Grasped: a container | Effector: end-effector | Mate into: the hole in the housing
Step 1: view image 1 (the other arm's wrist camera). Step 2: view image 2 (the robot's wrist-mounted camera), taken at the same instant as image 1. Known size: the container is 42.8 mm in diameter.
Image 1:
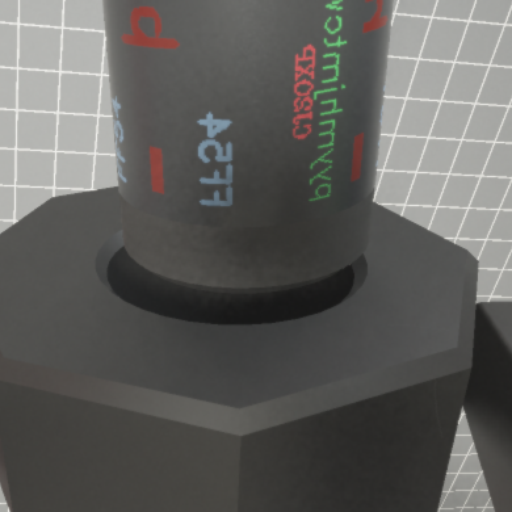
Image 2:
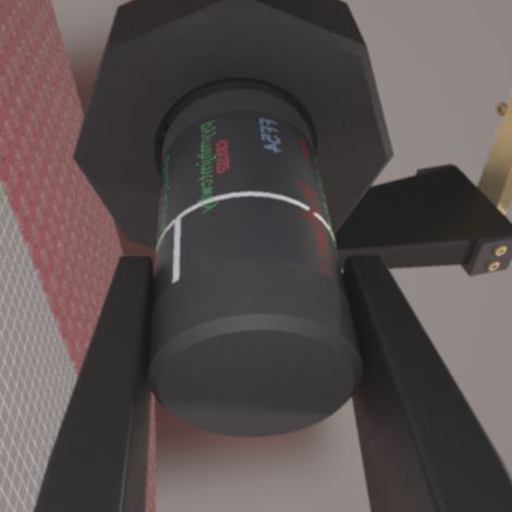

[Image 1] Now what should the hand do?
Tilt the container's rear end 2 deg right, pivoting on its leading end. Shift the container 3 mm left. Then guide it straight in.
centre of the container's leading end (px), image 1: (243, 241)
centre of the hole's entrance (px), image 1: (228, 257)
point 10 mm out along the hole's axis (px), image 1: (230, 204)
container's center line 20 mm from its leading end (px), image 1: (244, 130)
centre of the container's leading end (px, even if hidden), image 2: (236, 151)
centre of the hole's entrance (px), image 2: (235, 152)
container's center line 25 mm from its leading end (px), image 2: (241, 208)
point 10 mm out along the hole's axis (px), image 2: (236, 172)
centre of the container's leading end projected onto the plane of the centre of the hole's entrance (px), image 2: (236, 145)
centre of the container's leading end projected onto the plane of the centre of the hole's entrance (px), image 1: (243, 257)
